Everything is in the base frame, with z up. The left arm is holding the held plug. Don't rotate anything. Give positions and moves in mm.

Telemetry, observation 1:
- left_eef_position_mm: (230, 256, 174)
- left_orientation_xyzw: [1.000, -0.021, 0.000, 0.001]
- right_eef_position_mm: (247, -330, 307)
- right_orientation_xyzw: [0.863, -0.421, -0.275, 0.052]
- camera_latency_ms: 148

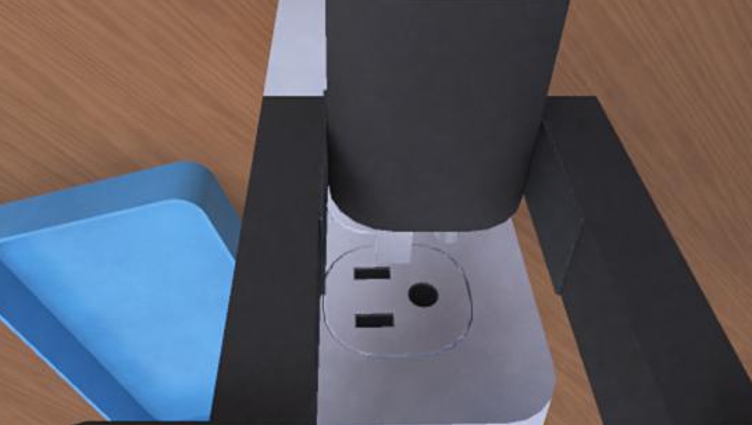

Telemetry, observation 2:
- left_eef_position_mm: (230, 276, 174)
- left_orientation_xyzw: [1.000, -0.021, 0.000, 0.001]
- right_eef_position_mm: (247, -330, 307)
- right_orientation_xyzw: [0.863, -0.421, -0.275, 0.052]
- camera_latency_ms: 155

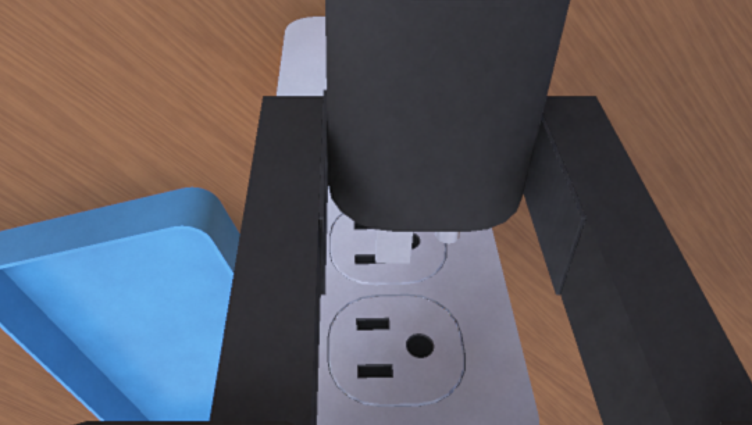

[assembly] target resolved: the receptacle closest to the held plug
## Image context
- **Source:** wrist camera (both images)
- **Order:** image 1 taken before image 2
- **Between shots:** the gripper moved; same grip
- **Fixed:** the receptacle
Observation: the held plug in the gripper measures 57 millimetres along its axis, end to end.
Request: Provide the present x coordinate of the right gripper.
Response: 247
